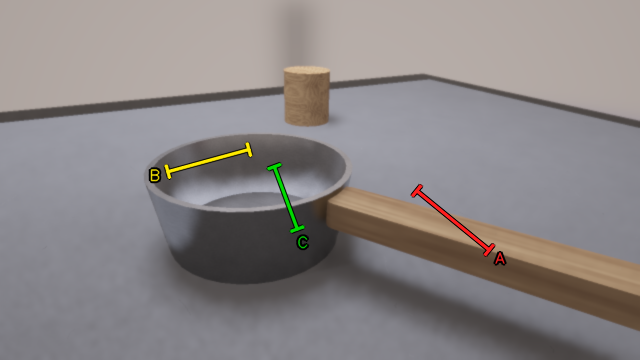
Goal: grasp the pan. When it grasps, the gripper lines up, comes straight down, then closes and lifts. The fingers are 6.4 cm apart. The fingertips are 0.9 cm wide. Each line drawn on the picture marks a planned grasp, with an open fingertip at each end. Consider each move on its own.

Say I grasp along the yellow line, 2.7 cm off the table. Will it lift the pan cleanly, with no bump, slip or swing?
No.

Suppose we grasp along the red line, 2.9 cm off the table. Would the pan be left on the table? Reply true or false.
true

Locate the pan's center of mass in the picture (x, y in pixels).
(271, 211)
